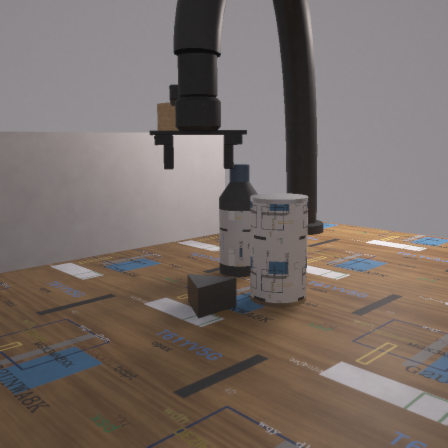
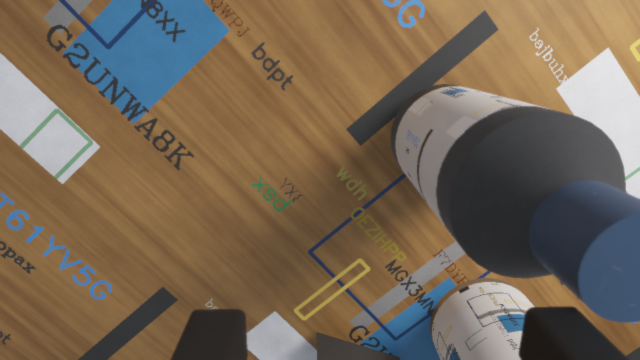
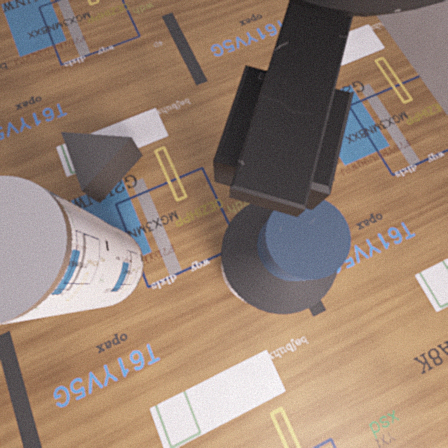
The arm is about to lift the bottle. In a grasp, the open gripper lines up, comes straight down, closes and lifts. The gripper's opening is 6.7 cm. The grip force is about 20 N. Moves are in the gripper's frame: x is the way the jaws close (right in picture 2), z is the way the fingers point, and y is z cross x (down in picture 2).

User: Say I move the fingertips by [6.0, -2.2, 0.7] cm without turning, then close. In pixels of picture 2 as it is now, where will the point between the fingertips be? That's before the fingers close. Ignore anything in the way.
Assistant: [622, 236]

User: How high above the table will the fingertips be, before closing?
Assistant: 14.1 cm

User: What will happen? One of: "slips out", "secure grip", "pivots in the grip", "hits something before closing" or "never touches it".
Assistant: secure grip
